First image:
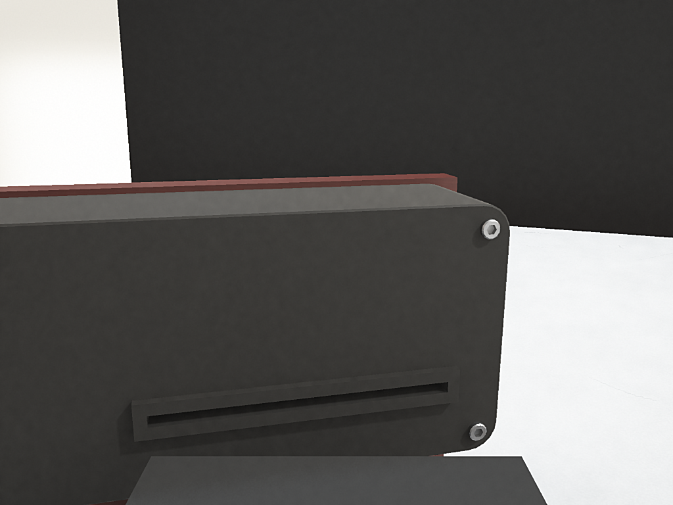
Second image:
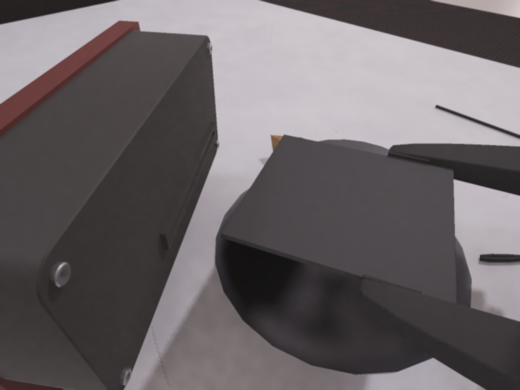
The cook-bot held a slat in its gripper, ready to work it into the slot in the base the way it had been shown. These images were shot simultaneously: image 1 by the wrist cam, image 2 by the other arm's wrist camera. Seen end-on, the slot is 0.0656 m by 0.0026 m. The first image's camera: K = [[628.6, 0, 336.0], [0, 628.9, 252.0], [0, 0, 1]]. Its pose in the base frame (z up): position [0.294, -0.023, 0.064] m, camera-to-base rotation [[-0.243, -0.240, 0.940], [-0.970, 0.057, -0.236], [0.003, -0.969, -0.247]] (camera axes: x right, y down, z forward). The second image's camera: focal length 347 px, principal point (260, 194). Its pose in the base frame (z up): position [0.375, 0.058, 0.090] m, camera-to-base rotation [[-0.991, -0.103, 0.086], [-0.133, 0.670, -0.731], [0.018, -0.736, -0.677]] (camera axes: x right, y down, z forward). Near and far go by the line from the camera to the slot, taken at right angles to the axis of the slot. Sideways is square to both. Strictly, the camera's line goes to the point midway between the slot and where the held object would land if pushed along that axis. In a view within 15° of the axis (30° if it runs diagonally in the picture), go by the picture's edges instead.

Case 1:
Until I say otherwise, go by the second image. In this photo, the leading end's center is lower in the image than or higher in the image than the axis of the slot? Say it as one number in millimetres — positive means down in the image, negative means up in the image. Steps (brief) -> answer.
Leading end at (257, 177), slot at (196, 175)
Gap along the axis ≈ 25.2 mm
Pushed straight in, it lands at (195, 171)
Its miss has a component of 3.8 px up in the image
Scale that way ≈ 2.46 px/mm
Offset = 3.8 / 2.46 = 1.5 mm
=> -1.5
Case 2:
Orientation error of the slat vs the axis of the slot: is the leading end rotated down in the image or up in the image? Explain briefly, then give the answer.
Leading end at (257, 177)
50 mm back along its center line: (386, 210)
If it were straight, that would be at (385, 190)
The difference has a component of 18.7 px down in the image
At about 2.68 px/mm, that's 18.7 / 2.68 = 7.0 mm
Its rear end leans asin(7.0 / 50) = 8° that way, so its leading end points up in the image
=> Up
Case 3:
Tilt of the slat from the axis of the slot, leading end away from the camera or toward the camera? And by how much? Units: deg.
Away, 12°
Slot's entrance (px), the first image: (306, 403)
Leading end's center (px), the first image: (336, 461)
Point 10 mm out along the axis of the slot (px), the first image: (316, 427)
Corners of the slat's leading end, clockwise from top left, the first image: (155, 455), (517, 455), (516, 466), (156, 466)
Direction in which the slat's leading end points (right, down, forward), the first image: [0.00, -0.22, 0.97]
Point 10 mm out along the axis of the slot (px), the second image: (220, 177)
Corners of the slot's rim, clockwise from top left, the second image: (214, 130), (214, 134), (171, 238), (169, 233)
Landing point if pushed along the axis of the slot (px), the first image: (307, 396)
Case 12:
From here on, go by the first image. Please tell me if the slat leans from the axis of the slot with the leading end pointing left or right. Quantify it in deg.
Right, 13°
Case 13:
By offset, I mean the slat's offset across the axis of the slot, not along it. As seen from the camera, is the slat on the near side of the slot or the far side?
near
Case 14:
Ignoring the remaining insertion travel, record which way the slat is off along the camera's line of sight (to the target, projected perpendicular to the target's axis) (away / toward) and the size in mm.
Toward, 1.5 mm
